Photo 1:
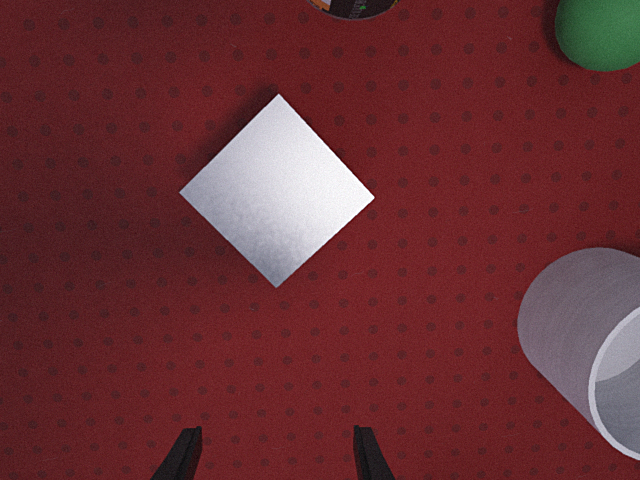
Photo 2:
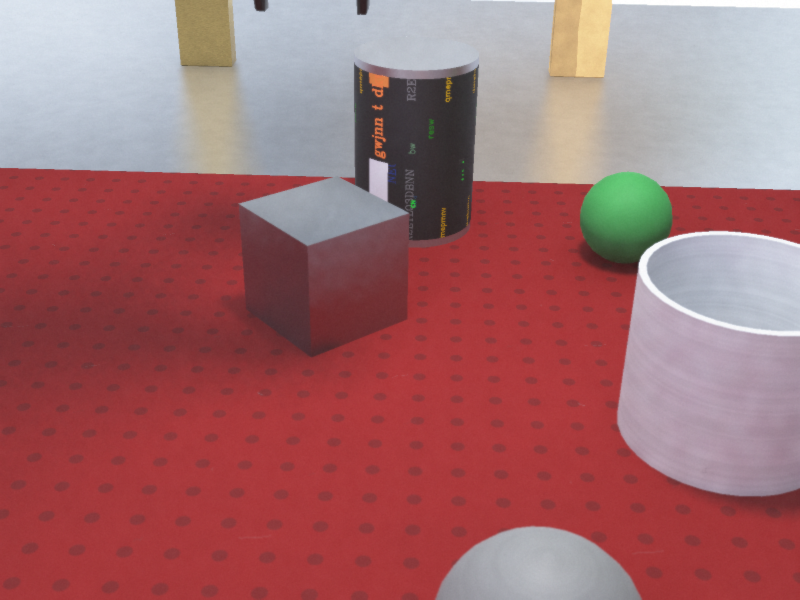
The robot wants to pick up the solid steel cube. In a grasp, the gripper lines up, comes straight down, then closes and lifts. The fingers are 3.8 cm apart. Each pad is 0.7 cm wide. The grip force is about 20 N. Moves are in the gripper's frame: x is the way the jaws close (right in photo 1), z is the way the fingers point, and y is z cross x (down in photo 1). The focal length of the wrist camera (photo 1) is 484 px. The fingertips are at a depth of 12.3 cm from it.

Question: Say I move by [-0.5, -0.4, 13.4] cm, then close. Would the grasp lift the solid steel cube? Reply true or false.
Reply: false

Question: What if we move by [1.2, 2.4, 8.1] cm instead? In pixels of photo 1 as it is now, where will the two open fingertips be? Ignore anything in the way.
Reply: [270, 368] and [359, 368]
